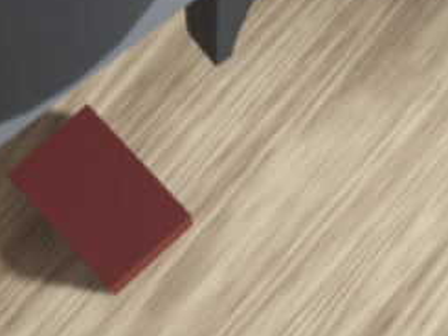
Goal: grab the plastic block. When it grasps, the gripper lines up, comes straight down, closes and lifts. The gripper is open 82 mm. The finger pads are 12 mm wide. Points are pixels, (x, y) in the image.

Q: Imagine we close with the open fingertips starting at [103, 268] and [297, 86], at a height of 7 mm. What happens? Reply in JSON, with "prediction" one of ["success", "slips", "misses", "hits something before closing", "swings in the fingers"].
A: {"prediction": "hits something before closing"}
